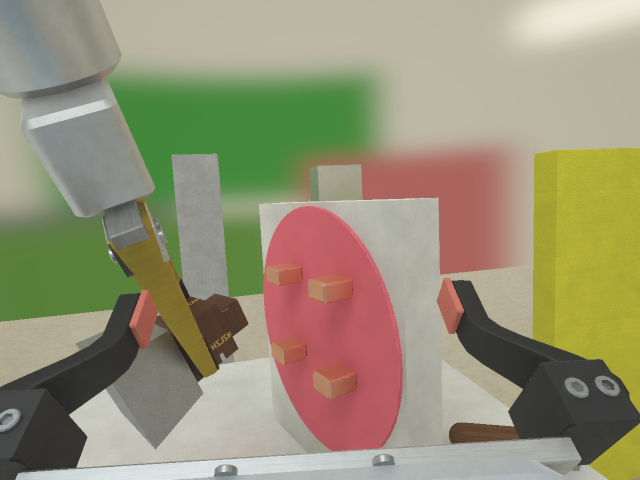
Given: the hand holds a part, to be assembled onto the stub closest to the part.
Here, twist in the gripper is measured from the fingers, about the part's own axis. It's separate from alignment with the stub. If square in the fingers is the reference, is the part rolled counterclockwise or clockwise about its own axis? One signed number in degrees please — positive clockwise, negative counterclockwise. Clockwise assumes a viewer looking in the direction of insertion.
-26

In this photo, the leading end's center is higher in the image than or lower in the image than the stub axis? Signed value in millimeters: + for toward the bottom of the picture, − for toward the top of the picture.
0.2

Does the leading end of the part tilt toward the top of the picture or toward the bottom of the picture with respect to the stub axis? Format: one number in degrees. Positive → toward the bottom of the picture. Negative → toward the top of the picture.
-24

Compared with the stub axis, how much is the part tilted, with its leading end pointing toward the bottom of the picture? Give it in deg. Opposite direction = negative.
-24

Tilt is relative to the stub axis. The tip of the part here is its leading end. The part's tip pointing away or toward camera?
away

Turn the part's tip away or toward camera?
toward

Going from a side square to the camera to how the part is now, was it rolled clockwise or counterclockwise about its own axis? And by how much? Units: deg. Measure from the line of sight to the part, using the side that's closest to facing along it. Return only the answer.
25° clockwise
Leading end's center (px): (231, 308)
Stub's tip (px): (315, 291)
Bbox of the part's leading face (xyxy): [214, 293, 249, 324]
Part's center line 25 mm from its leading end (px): (198, 331)
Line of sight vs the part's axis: 69°
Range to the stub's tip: 28.8 cm
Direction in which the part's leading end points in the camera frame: [0.65, -0.46, 0.60]
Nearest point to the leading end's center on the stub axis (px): (231, 308)
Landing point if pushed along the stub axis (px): (315, 291)
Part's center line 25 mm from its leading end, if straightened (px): (191, 316)
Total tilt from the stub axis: 24°
